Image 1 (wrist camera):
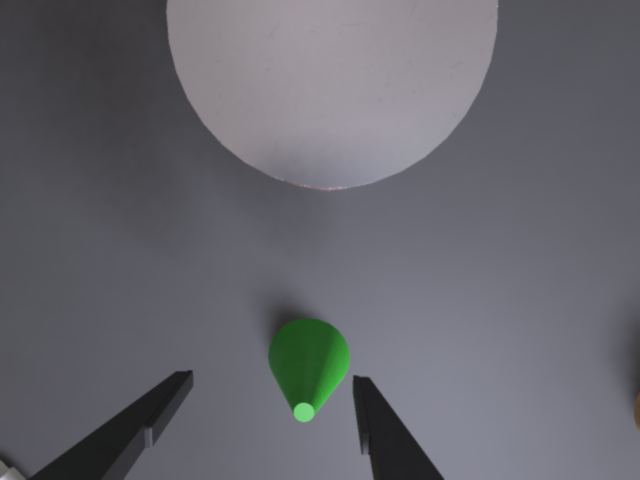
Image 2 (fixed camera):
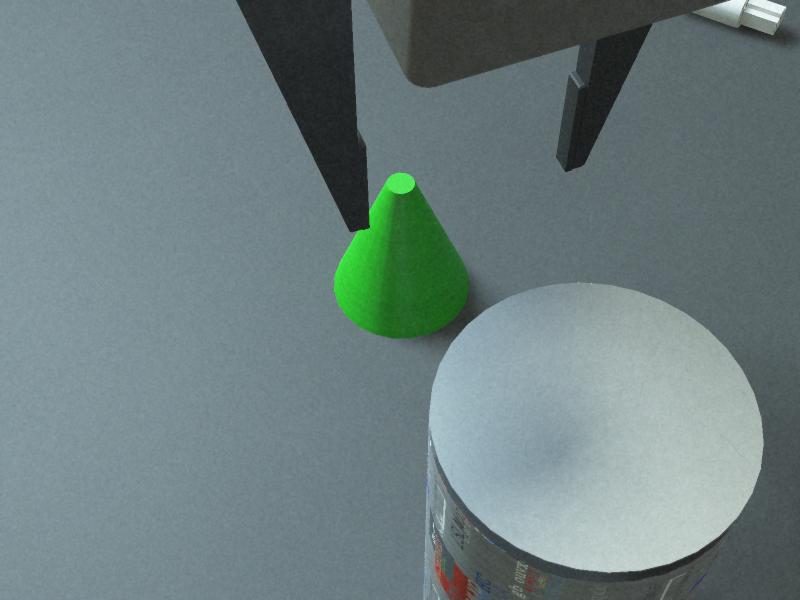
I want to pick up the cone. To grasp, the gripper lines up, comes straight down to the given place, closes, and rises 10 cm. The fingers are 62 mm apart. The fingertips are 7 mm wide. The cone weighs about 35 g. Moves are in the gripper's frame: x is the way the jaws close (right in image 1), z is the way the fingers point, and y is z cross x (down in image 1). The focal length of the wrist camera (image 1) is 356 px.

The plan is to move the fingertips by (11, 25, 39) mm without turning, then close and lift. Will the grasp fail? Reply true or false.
false
